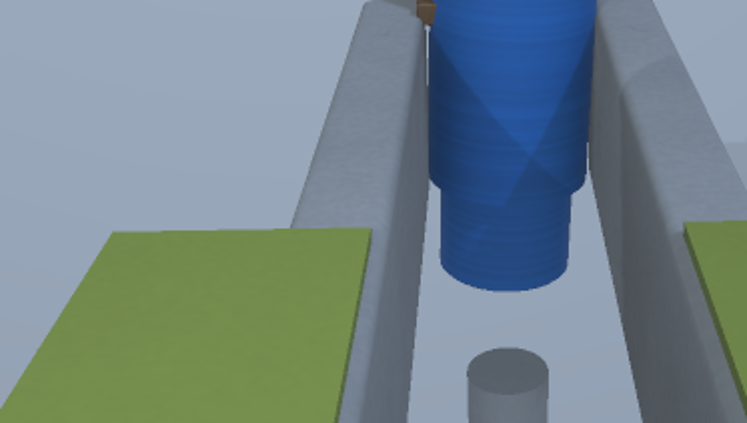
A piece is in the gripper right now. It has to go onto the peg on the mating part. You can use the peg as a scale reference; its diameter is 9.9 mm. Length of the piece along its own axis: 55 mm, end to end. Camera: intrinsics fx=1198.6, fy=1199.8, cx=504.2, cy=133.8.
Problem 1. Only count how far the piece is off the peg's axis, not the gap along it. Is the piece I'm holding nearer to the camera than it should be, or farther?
It's farther than it should be.
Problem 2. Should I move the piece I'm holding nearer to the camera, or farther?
I should move it nearer.
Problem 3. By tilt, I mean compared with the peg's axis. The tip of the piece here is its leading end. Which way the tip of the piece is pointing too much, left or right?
It points too much to the left.
